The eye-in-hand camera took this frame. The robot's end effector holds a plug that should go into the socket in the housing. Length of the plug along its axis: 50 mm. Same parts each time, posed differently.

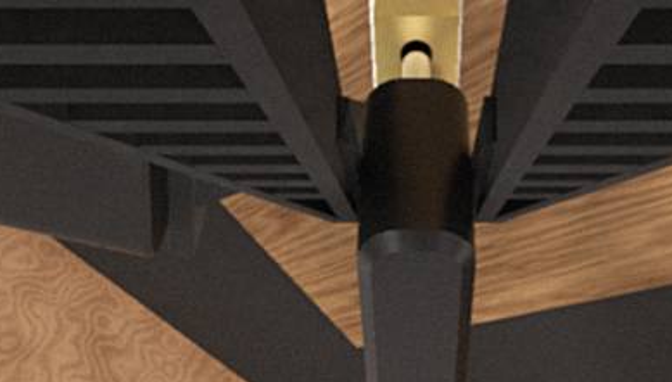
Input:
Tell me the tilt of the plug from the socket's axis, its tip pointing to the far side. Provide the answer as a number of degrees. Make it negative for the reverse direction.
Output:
0.0

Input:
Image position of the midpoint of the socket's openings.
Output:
[416, 102]

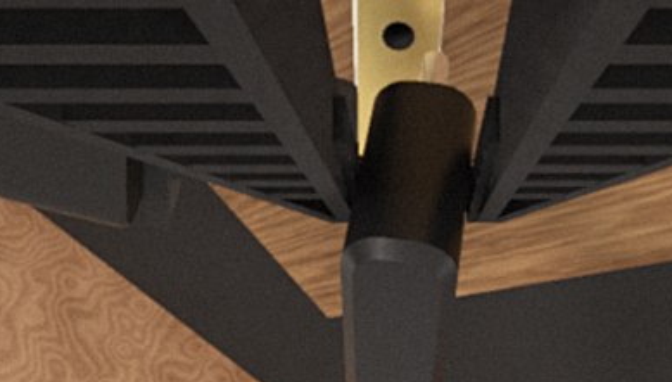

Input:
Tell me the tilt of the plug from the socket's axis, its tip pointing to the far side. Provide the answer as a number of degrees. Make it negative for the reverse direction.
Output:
0.0

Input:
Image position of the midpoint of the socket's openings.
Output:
[397, 84]
